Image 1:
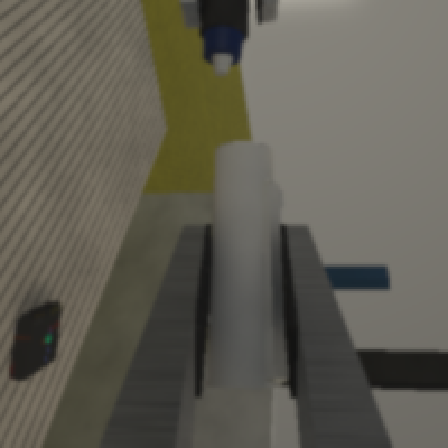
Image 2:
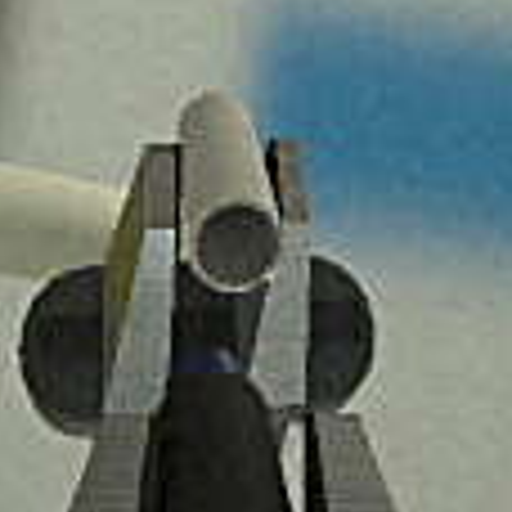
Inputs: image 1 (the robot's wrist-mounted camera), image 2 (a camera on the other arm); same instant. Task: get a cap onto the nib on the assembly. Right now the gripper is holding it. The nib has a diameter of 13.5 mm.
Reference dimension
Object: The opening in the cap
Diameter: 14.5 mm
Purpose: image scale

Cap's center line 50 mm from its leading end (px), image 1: (243,383)
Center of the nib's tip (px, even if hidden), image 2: (201,365)
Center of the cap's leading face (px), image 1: (244,150)
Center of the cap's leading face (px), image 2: (236,245)
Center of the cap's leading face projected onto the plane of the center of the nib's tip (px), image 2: (254,312)
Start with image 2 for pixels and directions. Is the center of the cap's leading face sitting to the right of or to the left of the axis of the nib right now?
Right
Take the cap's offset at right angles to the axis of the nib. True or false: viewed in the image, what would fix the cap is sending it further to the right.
False
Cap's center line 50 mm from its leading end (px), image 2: (215,130)
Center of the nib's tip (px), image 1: (220,73)
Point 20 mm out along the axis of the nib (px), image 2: (190,292)
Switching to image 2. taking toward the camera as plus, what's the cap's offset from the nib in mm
+6.0 mm
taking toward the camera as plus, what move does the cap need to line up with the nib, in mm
-6.0 mm
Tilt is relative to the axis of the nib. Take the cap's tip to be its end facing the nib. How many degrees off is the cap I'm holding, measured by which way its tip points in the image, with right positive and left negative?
-2°
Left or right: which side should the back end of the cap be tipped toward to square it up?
Left
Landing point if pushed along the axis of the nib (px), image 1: (246,84)
